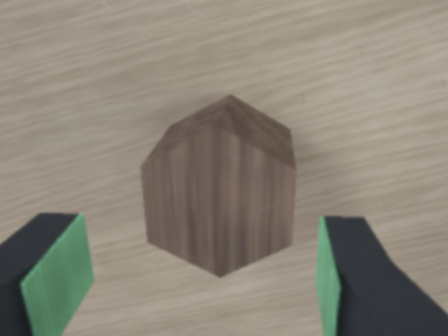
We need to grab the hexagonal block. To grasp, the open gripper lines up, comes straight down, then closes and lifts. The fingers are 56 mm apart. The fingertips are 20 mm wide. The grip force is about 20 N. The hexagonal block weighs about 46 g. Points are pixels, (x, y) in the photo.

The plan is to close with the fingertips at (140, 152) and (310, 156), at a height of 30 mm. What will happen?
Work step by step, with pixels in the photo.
Way in: clear.
The fingers overlap it by 7 mm from their tips.
Width at the pads: 48 mm
Once gripped, the pads press on it head-on.
Weight: about 46 g
Center of mass: (225, 180), 15 mm horizontally from the middle of where it's gripped
The pads can hold that.
Answer: It's held firmly, and lifts cleanly.
